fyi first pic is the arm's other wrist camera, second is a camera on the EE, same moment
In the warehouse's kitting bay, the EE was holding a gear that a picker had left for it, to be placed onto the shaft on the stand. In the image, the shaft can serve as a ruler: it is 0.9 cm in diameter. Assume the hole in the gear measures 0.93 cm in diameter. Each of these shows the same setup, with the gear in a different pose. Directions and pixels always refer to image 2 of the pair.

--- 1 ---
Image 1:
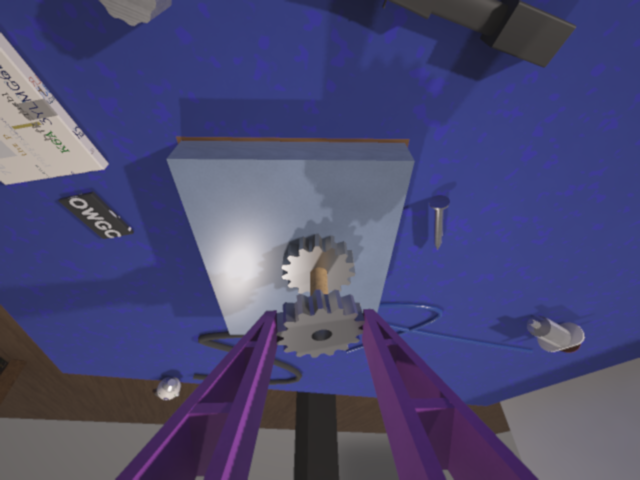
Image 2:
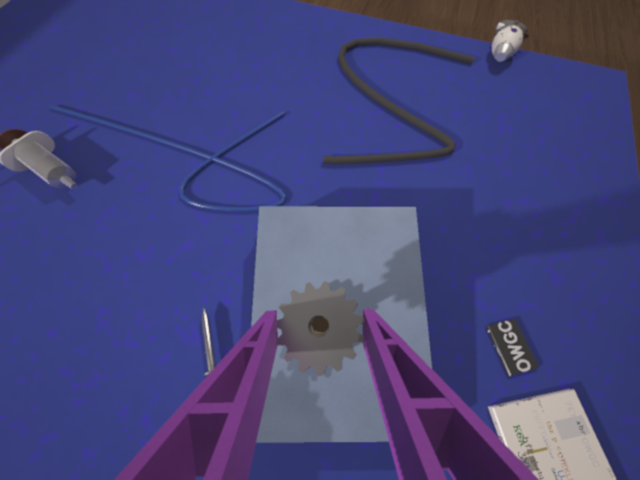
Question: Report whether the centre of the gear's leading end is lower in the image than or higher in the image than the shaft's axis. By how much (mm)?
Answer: Lower, 2.3 mm

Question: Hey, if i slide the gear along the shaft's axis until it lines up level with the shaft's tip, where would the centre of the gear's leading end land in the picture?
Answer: (320, 327)

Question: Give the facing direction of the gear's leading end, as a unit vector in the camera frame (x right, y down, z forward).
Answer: [0.10, 0.29, 0.95]

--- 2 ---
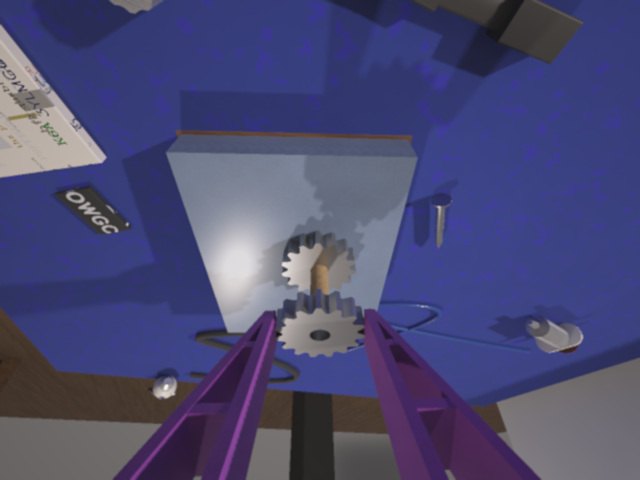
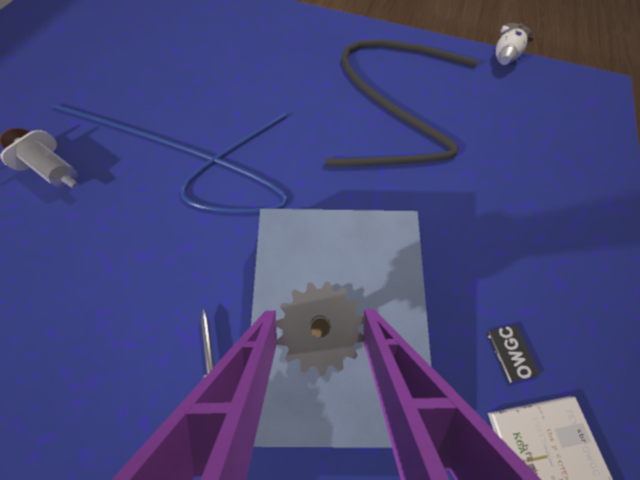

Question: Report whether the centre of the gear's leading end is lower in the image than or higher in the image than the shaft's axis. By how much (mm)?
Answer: 0.0 mm

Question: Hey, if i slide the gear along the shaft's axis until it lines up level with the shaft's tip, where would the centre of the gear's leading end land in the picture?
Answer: (320, 327)

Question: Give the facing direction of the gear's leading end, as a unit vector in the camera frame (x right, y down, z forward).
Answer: [-0.02, 0.29, 0.96]
